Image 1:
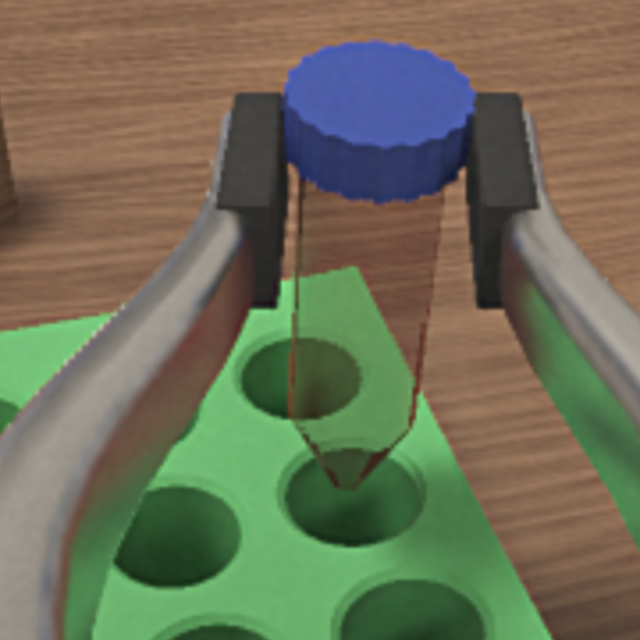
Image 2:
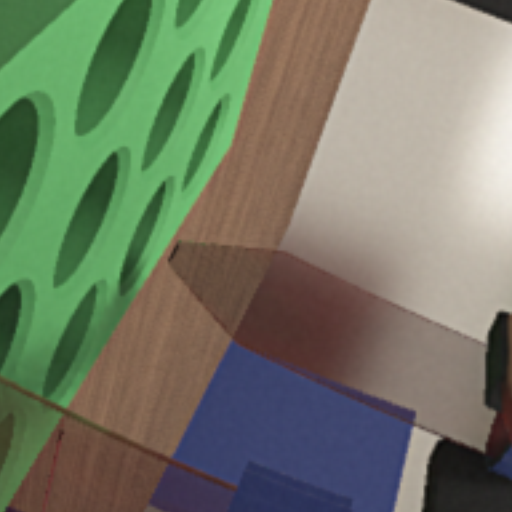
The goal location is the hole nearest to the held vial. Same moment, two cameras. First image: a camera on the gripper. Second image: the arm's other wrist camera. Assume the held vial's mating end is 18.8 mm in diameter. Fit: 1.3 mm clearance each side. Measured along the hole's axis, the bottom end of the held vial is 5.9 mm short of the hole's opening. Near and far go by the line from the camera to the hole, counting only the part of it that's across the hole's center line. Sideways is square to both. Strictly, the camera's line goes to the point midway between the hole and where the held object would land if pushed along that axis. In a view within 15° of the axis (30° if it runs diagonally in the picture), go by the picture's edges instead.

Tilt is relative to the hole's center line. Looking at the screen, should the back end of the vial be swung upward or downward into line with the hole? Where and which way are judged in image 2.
upward
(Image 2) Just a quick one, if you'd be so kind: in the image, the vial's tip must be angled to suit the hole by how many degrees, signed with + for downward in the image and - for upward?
+4°
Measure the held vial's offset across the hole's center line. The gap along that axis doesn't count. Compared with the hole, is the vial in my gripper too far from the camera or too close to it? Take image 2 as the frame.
It's too close to the camera.
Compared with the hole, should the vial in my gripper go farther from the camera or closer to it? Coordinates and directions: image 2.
It should go farther from the camera.
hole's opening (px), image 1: (351, 490)
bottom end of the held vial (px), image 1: (346, 479)
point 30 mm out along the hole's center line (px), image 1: (348, 358)
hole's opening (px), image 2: (147, 235)
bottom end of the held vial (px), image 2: (173, 252)
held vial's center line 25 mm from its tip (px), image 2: (302, 318)
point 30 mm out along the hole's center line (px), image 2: (303, 303)
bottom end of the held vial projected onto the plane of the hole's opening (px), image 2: (143, 237)
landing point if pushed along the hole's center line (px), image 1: (346, 503)
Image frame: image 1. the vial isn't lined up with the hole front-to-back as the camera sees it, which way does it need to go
back, away from the camera
